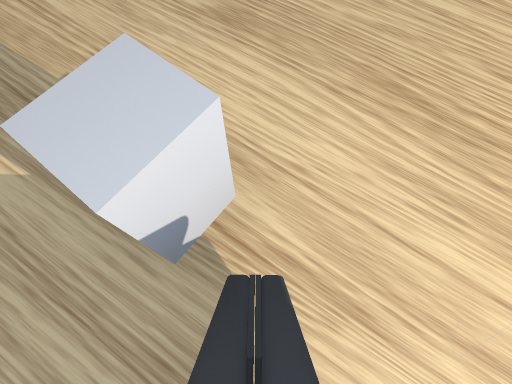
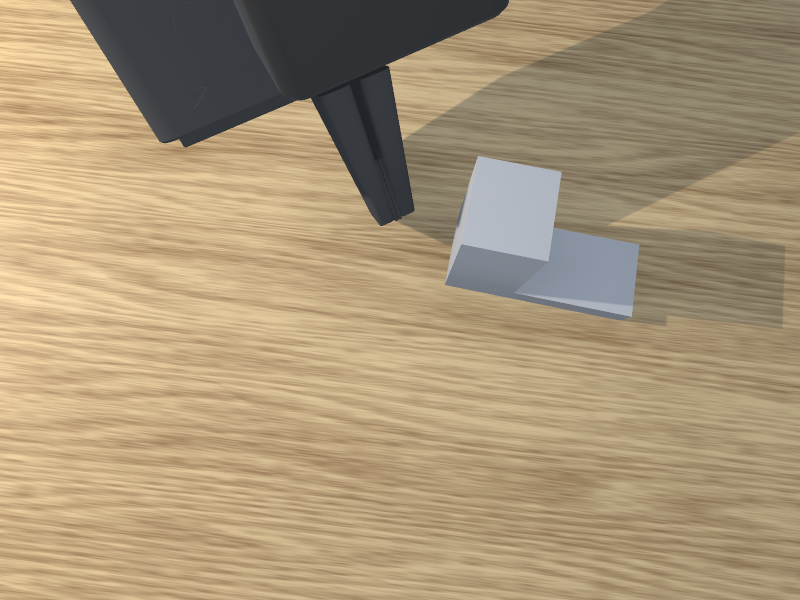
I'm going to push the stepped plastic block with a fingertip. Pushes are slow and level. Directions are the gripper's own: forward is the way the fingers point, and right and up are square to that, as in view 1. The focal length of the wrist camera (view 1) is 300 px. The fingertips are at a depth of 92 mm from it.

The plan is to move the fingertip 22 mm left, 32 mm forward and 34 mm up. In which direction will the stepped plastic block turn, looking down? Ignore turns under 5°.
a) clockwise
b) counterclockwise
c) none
b

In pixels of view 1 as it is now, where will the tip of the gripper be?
(196, 161)

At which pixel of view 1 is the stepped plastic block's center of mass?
(139, 163)

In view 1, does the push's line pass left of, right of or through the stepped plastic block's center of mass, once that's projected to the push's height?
Right of it
